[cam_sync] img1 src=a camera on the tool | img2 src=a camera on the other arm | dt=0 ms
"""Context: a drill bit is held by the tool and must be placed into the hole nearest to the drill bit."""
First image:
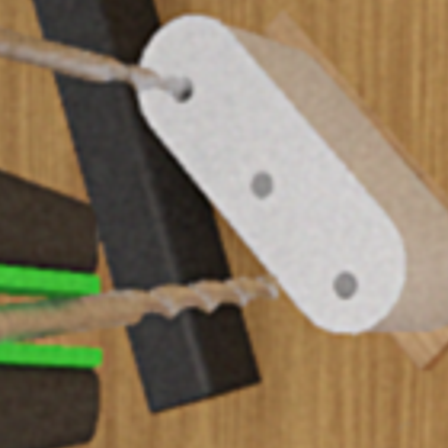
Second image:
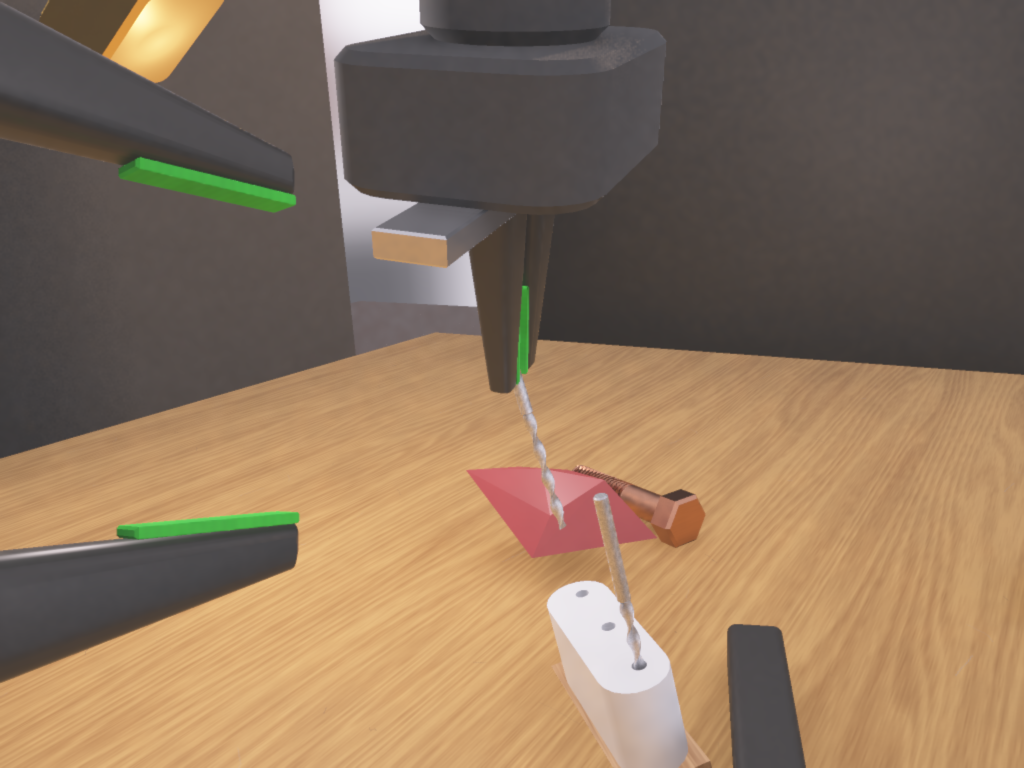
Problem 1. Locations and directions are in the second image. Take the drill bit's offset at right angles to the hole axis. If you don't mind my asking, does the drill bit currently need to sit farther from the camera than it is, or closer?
closer

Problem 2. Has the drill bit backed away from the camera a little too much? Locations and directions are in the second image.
Yes

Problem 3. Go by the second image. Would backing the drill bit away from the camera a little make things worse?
Yes

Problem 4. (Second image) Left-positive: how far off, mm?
1 mm

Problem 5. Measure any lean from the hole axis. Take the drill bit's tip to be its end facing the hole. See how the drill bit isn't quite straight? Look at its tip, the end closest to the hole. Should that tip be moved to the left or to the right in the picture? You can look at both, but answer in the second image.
Left

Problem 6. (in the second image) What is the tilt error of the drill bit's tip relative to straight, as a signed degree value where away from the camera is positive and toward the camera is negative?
-7°

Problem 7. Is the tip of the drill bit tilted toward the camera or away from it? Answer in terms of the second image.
toward

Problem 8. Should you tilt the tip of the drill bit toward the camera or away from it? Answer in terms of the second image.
away
